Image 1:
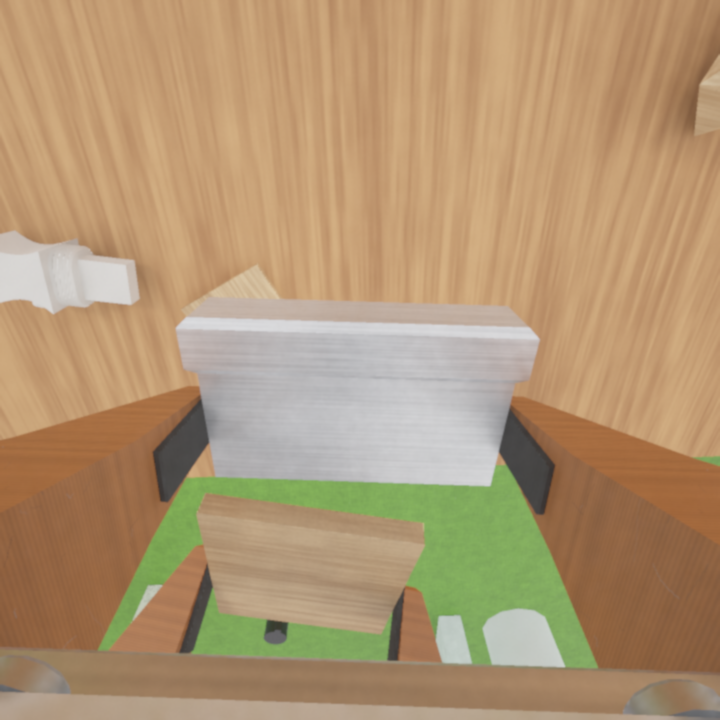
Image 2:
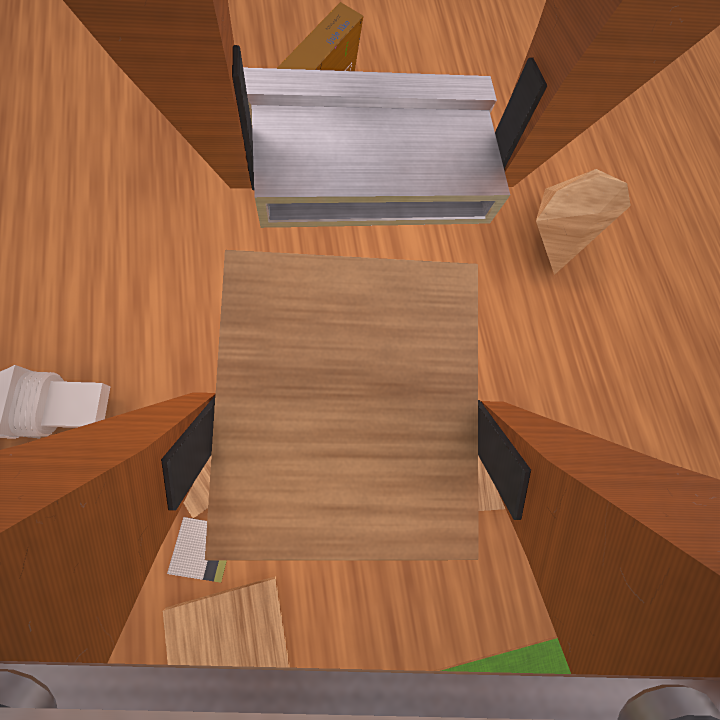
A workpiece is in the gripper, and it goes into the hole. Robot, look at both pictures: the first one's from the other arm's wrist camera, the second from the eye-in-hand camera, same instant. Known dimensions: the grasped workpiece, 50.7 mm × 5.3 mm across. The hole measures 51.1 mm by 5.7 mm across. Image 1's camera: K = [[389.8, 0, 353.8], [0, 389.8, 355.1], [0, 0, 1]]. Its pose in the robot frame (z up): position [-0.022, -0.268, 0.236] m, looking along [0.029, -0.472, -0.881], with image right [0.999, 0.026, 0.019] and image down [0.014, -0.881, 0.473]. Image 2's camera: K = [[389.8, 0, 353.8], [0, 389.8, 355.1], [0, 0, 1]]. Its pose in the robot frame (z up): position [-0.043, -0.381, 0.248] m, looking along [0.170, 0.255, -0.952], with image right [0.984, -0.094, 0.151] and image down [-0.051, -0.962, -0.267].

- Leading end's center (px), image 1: (313, 518)
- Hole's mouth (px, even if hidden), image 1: (353, 463)
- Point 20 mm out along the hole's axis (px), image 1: (351, 528)
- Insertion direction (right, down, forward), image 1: [0.03, -0.89, -0.45]
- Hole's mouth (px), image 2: (383, 211)
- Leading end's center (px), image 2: (353, 261)
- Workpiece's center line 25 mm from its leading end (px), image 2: (349, 382)
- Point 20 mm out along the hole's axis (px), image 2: (395, 292)
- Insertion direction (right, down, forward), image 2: [-0.10, -0.96, 0.28]
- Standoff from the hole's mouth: 13.9 mm
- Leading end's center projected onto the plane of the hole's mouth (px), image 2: (347, 204)
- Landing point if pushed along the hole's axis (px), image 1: (311, 471)

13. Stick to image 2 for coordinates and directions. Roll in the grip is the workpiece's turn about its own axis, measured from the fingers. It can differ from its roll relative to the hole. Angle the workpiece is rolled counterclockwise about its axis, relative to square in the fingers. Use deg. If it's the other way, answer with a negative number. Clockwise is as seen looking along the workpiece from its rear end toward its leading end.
-4

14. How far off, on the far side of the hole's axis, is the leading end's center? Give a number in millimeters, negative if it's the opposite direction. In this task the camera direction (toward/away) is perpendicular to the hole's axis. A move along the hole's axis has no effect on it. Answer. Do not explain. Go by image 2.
-4.6

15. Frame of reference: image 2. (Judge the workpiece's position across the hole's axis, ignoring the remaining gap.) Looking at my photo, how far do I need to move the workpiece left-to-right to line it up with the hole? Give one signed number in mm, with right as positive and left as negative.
+7.8 mm

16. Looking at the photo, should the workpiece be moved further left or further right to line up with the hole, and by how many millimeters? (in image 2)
Further right, 7.8 mm

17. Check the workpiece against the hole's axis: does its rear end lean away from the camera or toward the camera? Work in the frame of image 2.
Away

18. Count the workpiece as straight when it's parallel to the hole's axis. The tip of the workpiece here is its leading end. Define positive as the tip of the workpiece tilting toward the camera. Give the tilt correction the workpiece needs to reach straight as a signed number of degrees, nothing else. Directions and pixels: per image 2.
-10

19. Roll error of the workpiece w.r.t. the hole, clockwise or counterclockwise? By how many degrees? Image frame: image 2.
Counterclockwise, 2 degrees

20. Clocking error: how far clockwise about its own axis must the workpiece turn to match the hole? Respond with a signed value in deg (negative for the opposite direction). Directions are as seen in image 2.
2

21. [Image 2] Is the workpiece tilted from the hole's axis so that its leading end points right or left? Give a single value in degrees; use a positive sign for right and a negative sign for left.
8

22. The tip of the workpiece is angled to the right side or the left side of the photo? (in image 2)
It is angled to the right side.

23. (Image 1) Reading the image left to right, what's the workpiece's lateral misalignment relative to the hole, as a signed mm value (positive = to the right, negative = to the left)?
-8.8 mm

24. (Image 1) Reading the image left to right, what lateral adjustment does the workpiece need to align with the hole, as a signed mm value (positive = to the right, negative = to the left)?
+8.8 mm
